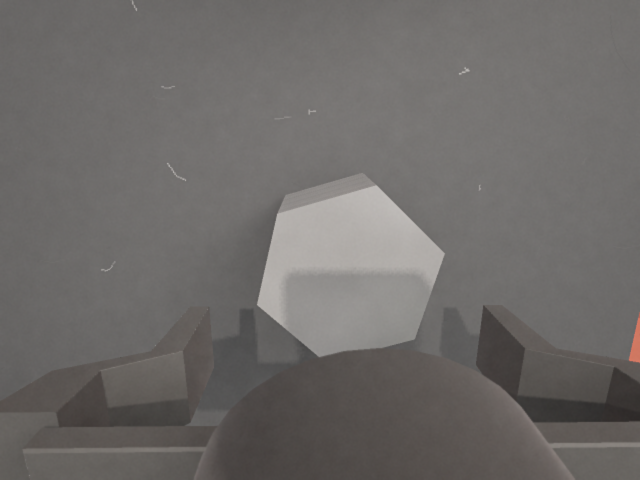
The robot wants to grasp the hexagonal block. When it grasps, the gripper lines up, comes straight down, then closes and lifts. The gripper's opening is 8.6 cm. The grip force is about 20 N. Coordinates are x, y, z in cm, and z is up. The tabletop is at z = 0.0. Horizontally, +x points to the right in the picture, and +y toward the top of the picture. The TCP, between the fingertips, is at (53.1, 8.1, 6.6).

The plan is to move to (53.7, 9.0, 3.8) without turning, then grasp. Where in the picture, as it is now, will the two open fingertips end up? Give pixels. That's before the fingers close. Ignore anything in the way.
(243, 277) and (466, 276)

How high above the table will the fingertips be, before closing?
3.8 cm

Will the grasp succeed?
Yes.

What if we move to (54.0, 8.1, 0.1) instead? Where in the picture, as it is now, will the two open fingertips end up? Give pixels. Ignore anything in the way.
(265, 267) and (443, 267)
